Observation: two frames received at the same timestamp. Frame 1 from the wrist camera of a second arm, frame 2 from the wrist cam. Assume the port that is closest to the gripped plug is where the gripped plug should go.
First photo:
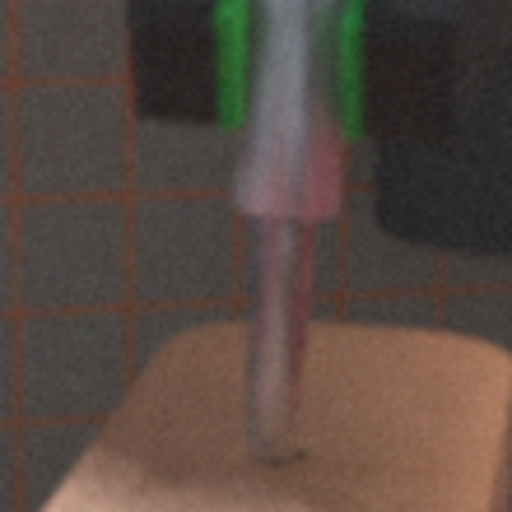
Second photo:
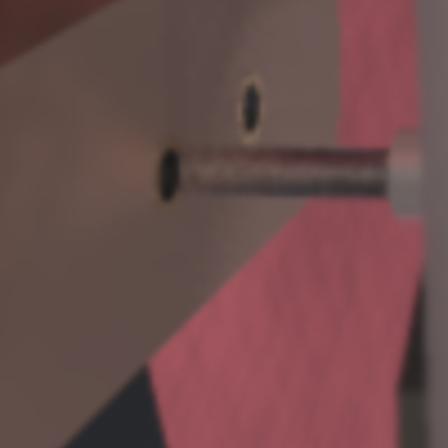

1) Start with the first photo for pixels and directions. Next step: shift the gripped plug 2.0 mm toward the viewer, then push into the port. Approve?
No. That move goes the wrong way. Tilt the gripped plug's rear end 3 degrees to the left, pivoting on its tip. Shift the gripped plug 2.0 mm away from the viewer. Then slide it straight in.
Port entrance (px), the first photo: (276, 453)
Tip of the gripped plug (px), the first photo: (269, 458)
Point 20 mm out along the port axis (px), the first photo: (282, 175)
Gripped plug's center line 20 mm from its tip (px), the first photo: (288, 179)
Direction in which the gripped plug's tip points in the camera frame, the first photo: [-0.12, 0.93, 0.34]
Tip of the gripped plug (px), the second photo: (181, 169)
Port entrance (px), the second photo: (168, 175)
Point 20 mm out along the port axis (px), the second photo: (416, 192)
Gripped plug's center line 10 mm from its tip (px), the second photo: (301, 172)
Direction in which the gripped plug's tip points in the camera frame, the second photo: [-0.93, 0.01, 0.37]
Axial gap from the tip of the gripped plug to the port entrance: 0.2 mm
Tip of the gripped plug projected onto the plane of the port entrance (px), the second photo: (178, 169)
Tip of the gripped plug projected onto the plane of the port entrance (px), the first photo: (269, 461)
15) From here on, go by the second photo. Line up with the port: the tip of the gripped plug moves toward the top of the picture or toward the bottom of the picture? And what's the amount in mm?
0.5 mm down
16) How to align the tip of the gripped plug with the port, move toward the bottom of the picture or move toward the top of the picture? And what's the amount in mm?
0.5 mm down
